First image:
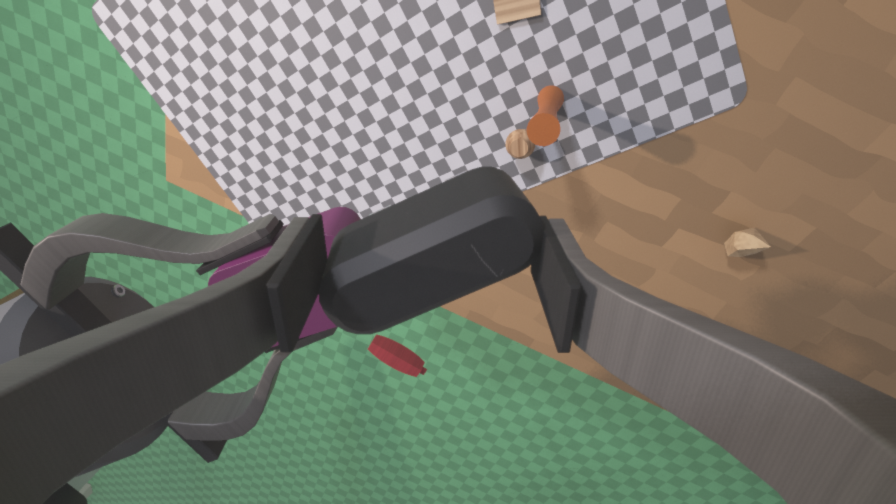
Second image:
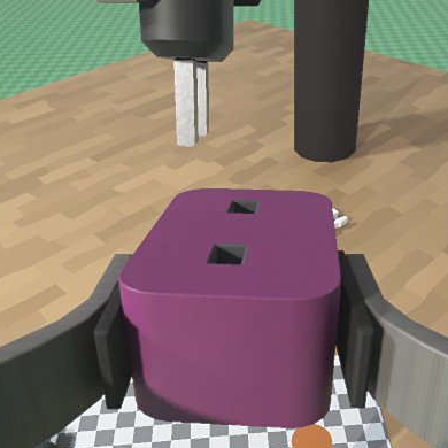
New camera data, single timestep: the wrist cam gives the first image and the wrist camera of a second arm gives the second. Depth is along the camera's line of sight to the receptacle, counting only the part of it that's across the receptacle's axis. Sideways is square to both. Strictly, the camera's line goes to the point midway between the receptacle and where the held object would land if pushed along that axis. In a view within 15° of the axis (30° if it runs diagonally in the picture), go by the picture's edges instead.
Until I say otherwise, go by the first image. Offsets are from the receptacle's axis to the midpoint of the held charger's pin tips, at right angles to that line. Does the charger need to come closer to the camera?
No.
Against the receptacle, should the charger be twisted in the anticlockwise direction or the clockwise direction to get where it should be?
clockwise
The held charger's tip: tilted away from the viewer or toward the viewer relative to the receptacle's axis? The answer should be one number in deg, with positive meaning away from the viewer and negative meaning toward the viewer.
3.4
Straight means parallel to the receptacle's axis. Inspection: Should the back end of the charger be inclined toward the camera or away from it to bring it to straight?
The back end should be inclined 3.4° away from the camera.
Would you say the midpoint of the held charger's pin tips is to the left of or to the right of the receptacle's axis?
Right
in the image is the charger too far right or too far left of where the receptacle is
too far right
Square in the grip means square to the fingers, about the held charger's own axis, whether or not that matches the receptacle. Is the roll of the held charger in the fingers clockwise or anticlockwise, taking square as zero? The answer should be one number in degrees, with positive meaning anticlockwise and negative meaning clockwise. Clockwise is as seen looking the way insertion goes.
24.0
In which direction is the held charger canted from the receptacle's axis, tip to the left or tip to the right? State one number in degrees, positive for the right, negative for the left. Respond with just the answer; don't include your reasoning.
-4.5
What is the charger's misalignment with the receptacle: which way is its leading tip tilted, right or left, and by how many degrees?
Left, 4.5 degrees
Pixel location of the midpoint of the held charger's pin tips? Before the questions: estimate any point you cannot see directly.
[420, 198]
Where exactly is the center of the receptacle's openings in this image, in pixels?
[294, 291]
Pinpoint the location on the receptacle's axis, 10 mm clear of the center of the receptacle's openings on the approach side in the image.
[284, 310]
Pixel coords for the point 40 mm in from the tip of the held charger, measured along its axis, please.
[431, 269]
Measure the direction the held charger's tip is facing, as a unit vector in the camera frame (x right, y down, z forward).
[-0.10, -0.44, 0.89]
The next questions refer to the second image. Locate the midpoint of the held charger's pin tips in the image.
[194, 139]
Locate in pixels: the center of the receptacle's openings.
[236, 227]
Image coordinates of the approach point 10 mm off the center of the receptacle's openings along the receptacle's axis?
[235, 168]
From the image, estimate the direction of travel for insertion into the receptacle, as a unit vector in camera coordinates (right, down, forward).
[0.00, 0.89, 0.46]
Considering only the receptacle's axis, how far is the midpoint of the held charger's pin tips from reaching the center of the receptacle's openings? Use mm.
4.3 mm
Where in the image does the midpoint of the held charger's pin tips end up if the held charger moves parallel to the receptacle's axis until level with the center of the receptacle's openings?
[195, 156]
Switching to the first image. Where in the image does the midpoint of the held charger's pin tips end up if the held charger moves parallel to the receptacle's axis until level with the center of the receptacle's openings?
[421, 192]
